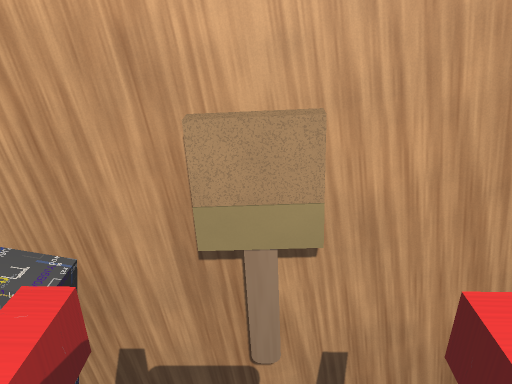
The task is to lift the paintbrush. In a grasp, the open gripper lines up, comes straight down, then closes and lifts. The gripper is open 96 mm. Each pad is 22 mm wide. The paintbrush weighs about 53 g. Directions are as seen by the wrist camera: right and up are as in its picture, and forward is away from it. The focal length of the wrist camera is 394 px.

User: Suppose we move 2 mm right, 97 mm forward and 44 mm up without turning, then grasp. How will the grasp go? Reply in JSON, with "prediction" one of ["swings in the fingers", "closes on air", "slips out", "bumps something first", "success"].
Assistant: {"prediction": "success"}

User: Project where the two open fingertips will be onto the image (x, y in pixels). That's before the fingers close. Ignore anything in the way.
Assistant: [170, 172] and [360, 173]
